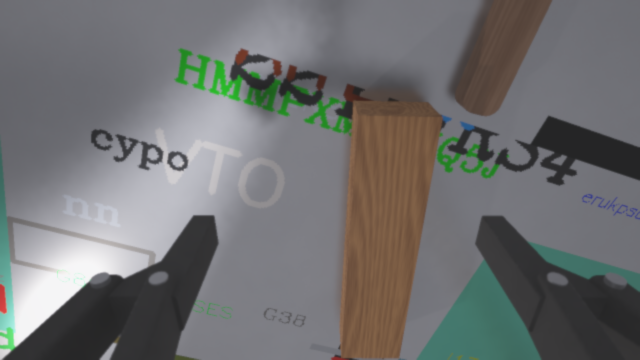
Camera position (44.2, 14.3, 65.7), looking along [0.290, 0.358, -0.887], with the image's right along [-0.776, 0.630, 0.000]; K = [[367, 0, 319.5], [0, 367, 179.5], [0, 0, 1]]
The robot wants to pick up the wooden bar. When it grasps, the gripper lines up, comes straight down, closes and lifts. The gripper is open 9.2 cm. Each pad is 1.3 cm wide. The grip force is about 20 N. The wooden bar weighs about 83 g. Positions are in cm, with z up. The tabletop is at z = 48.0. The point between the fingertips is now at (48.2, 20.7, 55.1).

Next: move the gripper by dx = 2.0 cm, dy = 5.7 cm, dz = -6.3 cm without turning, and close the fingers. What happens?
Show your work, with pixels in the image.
Open fingertips: (292, 248) and (452, 248)
Their height above the table: 0.8 cm
Way in: clear.
The fingers overlap it by 1.6 cm from their tips.
Width at the pads: 3.6 cm
Once gripped, the pads press on it head-on.
Weight: about 83 g
Center of mass: (379, 245), 0.5 cm horizontally from the middle of where it's gripped
The pads can hold that.
Answer: It's held firmly, and lifts cleanly.
